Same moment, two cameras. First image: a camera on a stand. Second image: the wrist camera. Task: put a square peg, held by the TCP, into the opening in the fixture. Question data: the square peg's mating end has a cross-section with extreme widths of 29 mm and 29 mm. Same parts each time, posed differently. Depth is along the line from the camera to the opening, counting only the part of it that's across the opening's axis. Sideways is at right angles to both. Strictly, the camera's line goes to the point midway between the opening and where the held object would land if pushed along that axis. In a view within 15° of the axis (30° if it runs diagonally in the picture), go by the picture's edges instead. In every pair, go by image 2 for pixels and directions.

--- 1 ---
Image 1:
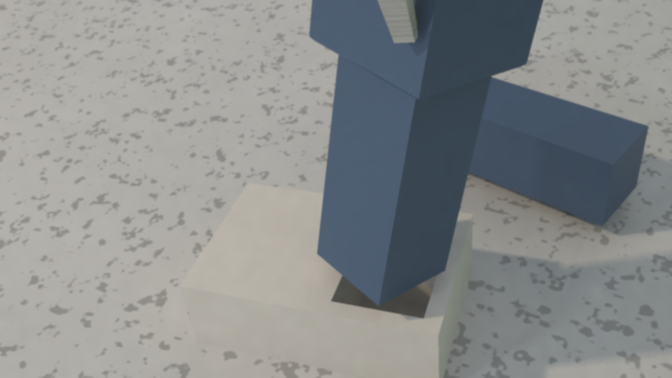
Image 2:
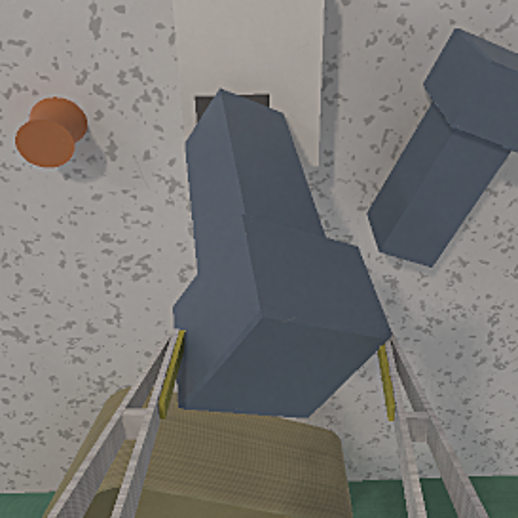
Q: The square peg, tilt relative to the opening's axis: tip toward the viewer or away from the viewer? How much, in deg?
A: 9° toward

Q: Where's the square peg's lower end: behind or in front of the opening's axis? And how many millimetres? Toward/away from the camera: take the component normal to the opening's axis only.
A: 3 mm in front

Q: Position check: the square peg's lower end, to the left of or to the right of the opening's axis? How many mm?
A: 0 mm
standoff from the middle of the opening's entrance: 5 mm

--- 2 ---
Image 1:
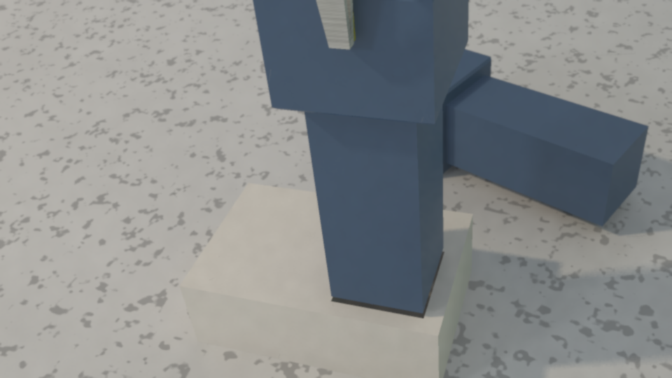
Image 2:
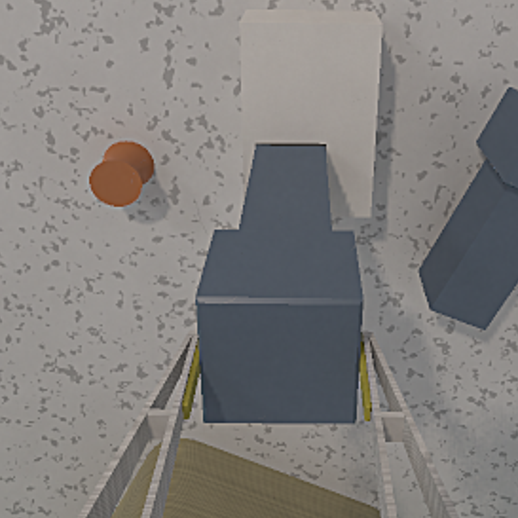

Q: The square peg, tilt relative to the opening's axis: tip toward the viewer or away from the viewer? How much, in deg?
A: 0°

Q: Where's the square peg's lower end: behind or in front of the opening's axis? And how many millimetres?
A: 0 mm

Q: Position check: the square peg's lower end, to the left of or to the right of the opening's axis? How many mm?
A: 0 mm
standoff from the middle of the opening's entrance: 2 mm

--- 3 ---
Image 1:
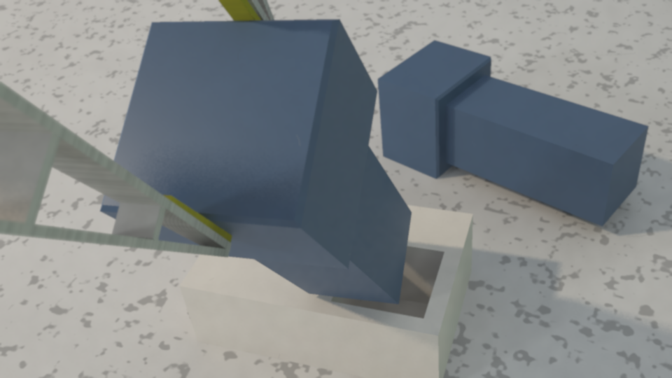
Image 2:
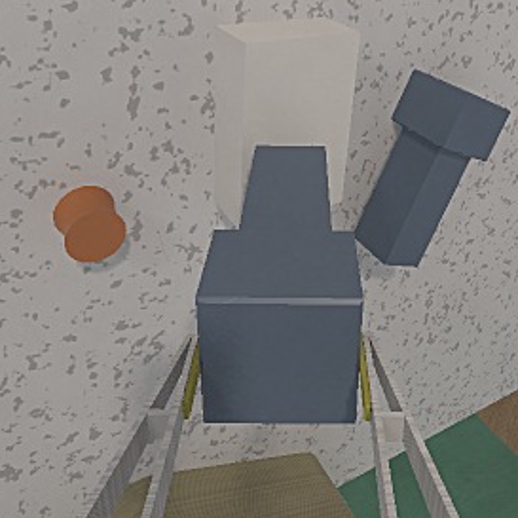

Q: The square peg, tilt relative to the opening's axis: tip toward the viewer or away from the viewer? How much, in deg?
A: 25° away

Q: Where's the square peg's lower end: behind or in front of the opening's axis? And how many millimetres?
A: 8 mm in front

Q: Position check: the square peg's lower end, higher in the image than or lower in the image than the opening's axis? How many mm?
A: 4 mm higher
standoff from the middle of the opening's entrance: 10 mm

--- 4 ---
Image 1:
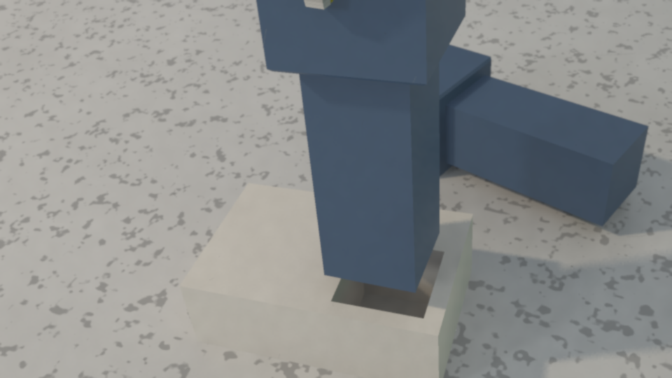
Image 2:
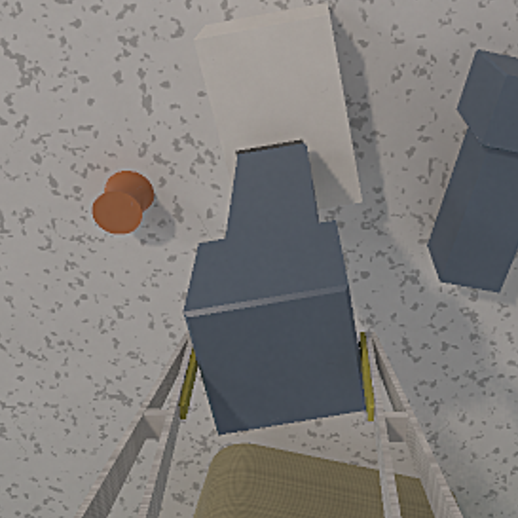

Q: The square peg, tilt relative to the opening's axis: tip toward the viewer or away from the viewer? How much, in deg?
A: 1° away

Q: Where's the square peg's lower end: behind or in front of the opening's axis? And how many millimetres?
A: 2 mm in front

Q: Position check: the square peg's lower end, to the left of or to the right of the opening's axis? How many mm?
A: 1 mm right
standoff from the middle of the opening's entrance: 8 mm

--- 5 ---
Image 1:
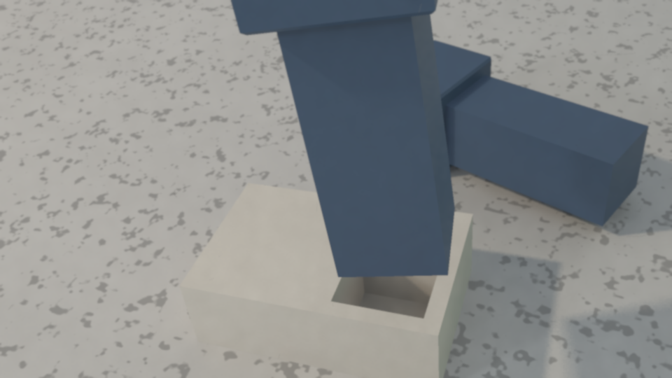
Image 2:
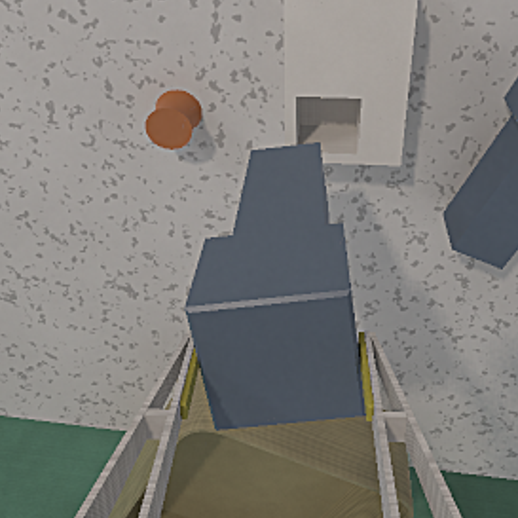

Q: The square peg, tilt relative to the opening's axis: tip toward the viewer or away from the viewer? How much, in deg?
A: 7° away

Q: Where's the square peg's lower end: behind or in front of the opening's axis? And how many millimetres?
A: 10 mm behind

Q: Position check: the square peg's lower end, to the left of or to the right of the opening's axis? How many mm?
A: 14 mm left
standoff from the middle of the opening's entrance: 30 mm
